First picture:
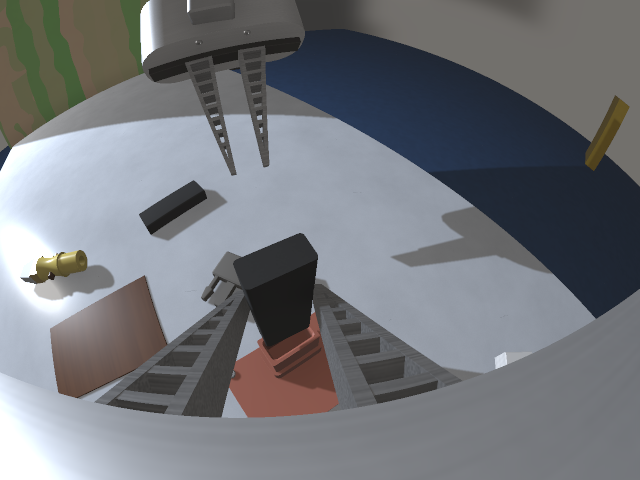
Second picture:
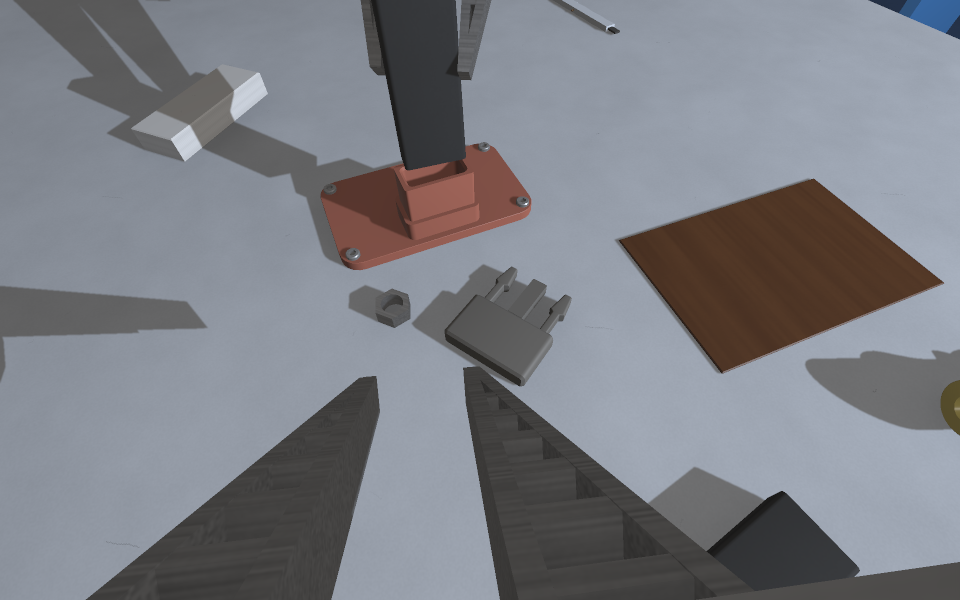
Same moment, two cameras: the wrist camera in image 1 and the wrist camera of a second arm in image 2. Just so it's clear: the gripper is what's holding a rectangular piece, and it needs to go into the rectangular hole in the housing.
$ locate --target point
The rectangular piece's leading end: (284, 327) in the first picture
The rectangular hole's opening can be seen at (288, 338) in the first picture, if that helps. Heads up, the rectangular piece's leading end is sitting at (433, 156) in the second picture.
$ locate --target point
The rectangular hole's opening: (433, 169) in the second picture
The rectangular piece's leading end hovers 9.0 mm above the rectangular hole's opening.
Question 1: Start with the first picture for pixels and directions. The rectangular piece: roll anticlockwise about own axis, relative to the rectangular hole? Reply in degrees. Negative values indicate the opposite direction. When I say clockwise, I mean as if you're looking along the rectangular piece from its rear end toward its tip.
-6
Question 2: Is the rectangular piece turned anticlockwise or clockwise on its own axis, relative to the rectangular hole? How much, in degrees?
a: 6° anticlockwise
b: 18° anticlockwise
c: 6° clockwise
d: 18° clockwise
c
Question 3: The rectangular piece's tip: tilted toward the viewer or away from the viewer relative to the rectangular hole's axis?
away
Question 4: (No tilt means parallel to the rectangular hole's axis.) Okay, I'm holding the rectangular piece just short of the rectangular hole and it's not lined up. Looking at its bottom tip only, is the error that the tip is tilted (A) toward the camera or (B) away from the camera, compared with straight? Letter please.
B
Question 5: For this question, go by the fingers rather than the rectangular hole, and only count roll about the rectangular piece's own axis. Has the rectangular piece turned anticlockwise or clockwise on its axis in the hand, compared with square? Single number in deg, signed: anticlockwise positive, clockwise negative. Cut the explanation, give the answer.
+23
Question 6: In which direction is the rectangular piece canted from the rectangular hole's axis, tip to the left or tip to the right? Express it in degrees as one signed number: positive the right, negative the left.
-1
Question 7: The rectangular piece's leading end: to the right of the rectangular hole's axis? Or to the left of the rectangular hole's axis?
left
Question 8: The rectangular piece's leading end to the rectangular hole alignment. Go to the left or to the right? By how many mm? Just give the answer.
1 mm right
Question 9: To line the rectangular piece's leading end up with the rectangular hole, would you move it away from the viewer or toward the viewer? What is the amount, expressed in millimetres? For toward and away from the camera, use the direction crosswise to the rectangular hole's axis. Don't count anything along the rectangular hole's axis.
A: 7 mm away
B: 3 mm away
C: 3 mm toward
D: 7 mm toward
C
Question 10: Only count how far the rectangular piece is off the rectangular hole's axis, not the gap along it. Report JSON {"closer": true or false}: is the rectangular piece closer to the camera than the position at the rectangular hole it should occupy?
{"closer": false}
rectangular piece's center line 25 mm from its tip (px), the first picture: (281, 309)
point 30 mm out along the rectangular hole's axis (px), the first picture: (284, 317)
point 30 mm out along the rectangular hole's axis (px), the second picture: (425, 103)
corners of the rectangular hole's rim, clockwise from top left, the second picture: (400, 169), (456, 154), (466, 169), (409, 186)
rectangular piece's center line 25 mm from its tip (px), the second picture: (425, 96)
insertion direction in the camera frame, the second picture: [0.01, 0.60, 0.80]
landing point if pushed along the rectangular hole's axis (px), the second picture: (435, 174)
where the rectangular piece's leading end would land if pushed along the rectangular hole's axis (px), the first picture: (285, 333)
